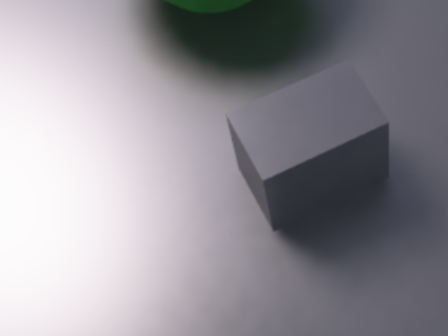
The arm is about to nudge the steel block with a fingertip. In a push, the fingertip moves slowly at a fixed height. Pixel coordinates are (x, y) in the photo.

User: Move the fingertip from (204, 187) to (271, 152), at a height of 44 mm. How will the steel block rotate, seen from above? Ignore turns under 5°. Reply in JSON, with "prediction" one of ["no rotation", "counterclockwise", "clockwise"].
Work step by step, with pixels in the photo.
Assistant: In the photo, it goes mostly right.
The center of mass is at (310, 146). Projected to the push's height, it's at (308, 132).
The push's line passes through the center of mass.
Pushing right, through the center of mass, slides it with almost no turn.
Answer: {"prediction": "no rotation"}
